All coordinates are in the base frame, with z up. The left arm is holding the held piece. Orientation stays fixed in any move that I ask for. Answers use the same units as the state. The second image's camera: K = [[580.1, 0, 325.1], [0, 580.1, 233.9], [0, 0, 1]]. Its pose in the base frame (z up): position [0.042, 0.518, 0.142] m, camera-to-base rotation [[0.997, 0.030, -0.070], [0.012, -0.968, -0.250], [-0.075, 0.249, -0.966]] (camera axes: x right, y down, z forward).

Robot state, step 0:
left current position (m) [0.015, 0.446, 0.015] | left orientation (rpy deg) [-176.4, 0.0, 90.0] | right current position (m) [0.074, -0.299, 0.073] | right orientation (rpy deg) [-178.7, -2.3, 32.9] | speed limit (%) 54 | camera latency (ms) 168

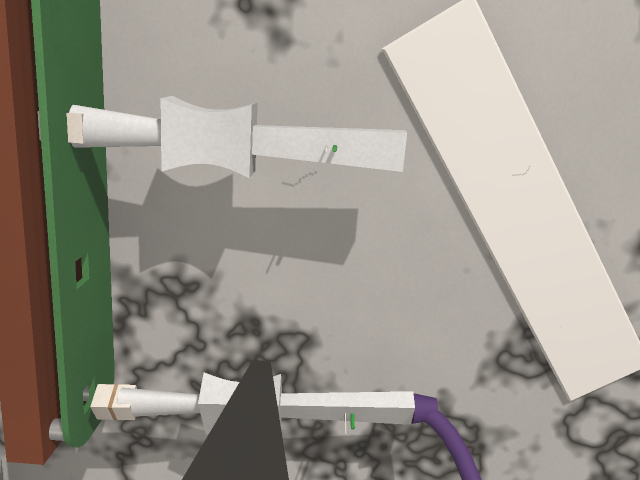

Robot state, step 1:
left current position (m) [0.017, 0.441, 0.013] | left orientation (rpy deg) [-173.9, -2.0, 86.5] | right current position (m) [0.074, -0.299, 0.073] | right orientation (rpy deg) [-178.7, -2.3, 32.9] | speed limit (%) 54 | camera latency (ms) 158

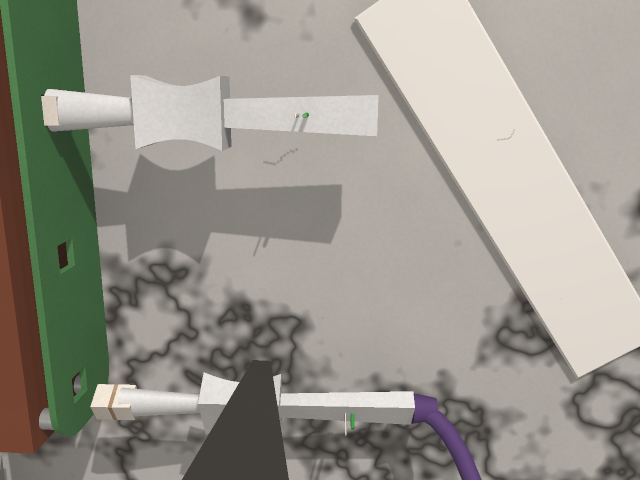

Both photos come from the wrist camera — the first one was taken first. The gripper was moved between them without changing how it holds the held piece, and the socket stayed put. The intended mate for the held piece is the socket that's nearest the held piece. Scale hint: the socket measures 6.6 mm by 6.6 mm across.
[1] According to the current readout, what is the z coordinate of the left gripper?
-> 0.013
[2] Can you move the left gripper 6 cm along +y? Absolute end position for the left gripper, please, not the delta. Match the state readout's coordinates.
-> [0.017, 0.501, 0.013]
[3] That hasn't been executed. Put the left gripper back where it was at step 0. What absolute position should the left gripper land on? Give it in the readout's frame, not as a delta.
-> [0.015, 0.446, 0.015]
